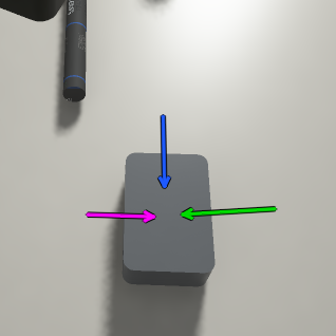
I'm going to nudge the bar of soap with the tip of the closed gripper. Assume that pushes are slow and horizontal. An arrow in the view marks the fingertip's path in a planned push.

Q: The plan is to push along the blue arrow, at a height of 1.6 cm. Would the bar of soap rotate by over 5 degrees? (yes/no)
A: no
